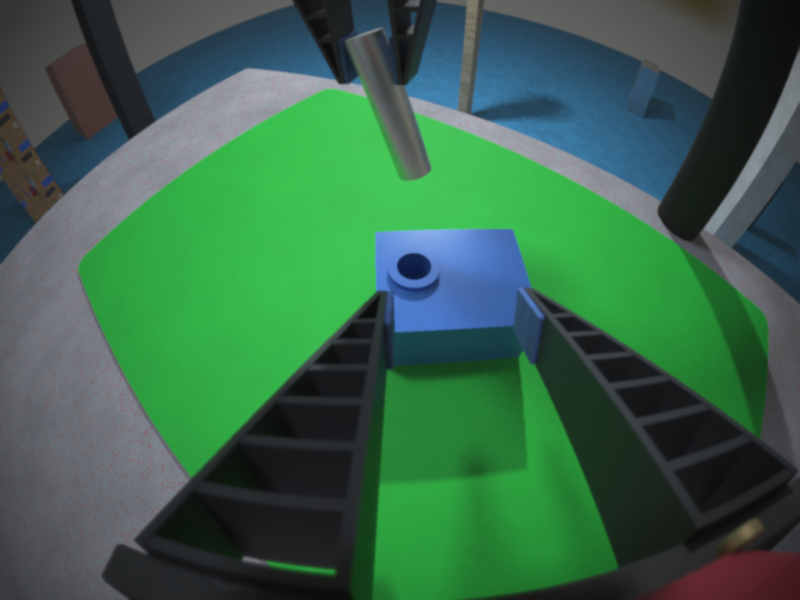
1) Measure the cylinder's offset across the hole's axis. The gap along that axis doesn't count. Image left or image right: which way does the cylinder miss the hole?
Image left
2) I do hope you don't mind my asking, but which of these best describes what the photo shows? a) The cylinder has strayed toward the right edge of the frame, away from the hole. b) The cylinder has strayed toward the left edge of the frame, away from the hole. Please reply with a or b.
b
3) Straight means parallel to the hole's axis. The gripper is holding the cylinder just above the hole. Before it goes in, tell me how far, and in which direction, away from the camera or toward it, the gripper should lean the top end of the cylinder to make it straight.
7.3 degrees, toward the camera
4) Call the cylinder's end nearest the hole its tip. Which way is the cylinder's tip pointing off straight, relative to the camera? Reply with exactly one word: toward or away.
toward
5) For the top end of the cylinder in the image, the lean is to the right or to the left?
left
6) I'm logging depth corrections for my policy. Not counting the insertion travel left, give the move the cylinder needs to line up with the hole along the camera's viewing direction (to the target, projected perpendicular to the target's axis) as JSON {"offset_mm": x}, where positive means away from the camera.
{"offset_mm": -5}
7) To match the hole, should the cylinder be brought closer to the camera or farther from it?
Closer
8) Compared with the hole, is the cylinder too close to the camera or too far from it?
Too far
